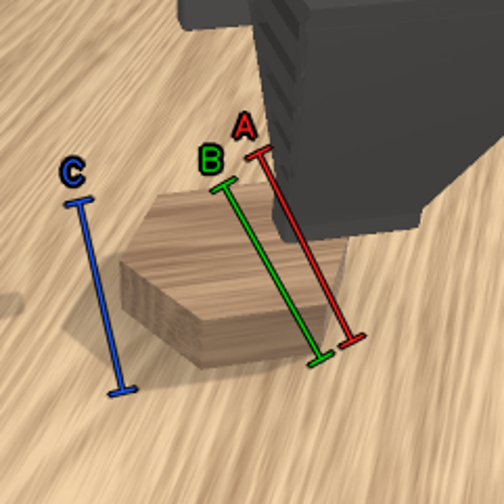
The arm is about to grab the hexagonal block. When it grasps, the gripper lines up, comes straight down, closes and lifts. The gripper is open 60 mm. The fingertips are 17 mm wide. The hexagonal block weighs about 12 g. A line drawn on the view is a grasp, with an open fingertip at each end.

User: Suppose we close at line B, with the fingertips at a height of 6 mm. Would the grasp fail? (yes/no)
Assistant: no
